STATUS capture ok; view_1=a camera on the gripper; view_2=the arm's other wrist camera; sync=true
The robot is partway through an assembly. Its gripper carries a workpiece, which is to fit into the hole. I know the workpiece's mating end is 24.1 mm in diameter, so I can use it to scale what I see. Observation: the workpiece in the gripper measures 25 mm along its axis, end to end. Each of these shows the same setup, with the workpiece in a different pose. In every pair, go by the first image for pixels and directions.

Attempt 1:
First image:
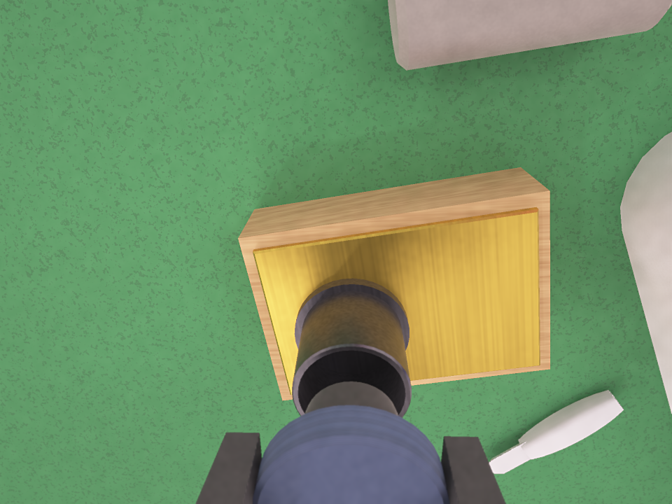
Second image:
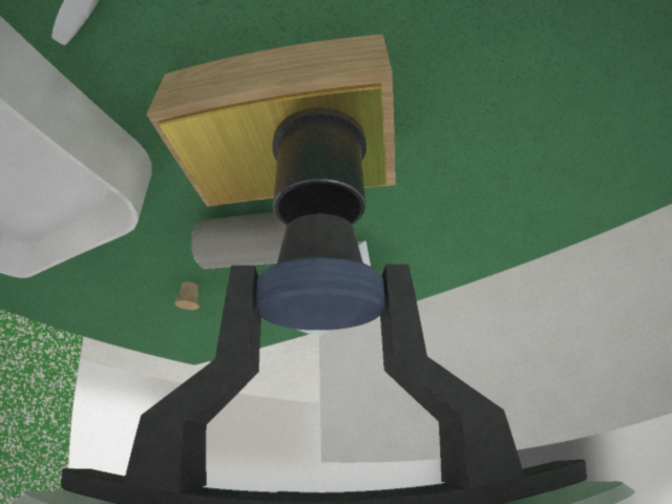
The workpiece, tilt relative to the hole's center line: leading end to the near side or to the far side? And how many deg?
2.5 degrees to the far side
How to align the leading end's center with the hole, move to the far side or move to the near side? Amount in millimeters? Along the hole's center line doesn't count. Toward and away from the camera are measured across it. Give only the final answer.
0.0 mm
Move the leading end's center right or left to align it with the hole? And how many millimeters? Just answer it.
0.0 mm
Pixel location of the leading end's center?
(351, 419)
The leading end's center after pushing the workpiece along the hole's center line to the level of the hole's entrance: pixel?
(351, 395)

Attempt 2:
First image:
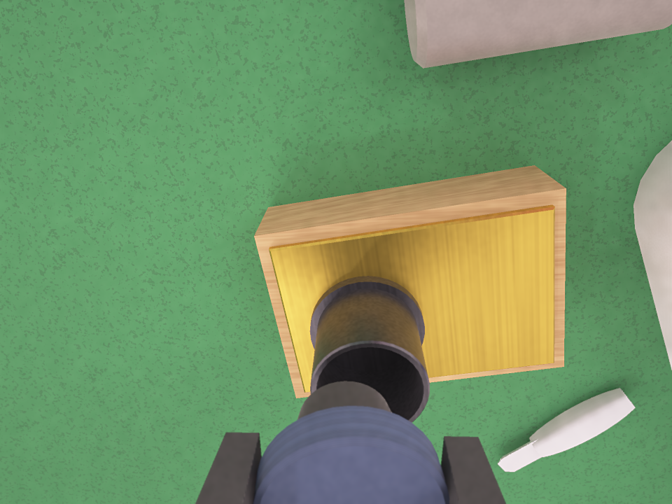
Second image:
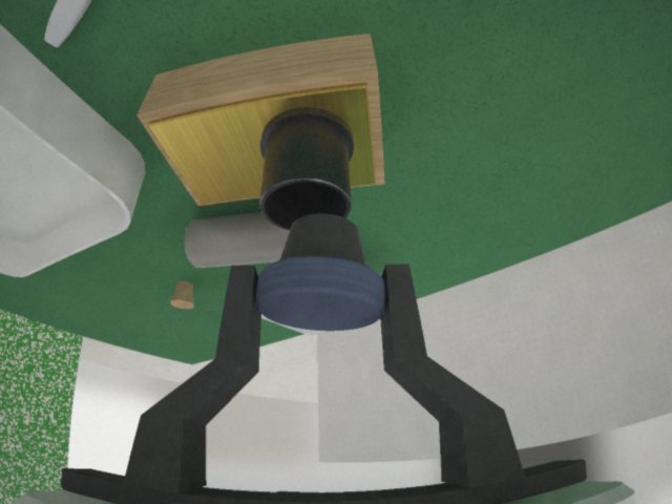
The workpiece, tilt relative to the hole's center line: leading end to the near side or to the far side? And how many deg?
1.8 degrees to the far side
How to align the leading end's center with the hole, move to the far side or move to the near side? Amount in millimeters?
0.2 mm to the near side
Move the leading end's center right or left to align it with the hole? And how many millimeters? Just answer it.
5.7 mm right
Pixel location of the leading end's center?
(344, 419)
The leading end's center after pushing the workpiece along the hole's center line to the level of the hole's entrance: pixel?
(345, 392)

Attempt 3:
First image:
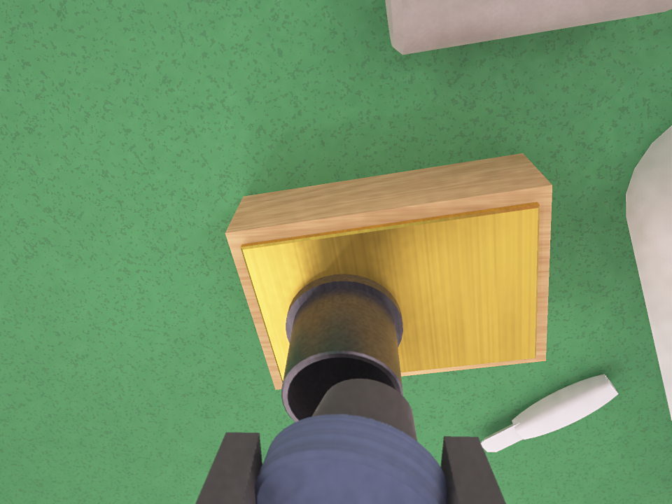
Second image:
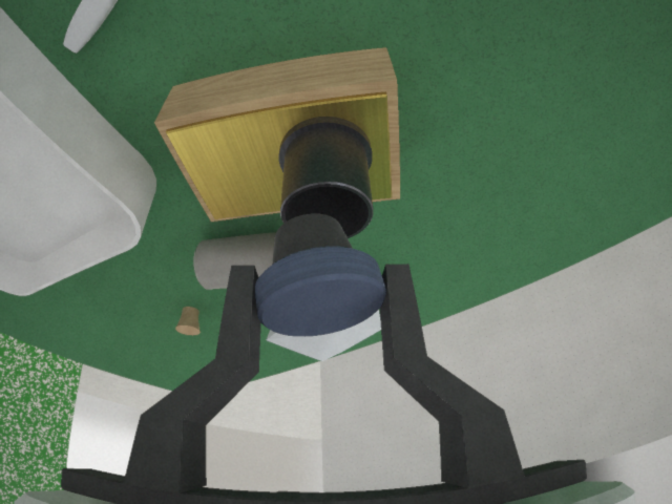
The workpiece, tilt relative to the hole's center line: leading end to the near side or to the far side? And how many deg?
0.3 degrees to the far side
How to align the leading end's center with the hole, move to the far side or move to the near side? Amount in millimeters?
1.9 mm to the far side
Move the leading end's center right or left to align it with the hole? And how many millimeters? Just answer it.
5.5 mm left
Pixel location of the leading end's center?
(366, 413)
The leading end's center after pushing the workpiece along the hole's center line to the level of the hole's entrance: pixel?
(366, 393)

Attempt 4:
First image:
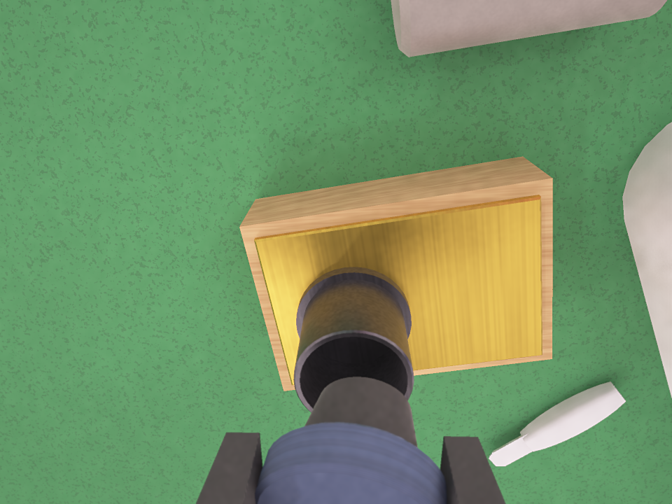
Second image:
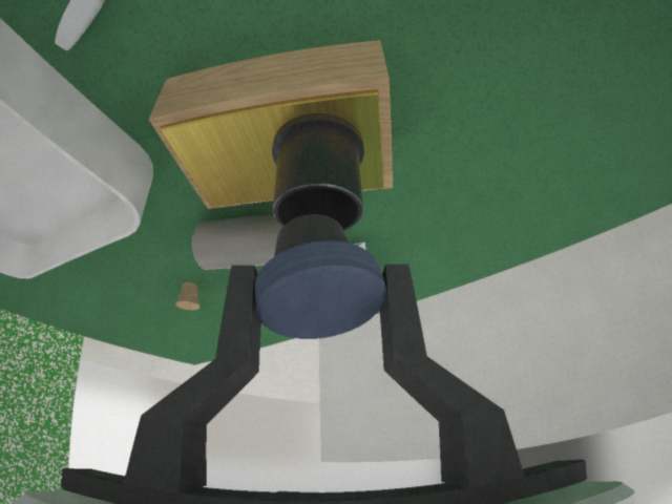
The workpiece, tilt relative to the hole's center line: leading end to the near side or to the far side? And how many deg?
10.9 degrees to the near side
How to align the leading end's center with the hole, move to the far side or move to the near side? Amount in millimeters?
0.2 mm to the far side
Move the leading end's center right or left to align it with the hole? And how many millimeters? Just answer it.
2.4 mm left
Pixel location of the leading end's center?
(364, 408)
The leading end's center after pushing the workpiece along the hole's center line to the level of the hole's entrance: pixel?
(363, 381)
